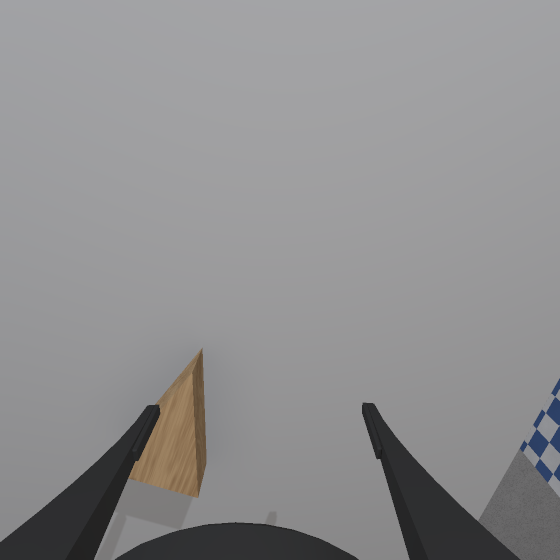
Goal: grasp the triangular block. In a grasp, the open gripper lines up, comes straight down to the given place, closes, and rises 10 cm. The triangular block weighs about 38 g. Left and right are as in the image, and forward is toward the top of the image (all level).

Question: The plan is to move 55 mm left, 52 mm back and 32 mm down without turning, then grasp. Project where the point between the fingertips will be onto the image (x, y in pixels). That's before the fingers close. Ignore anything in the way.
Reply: (166, 451)

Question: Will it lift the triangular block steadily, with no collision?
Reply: No.
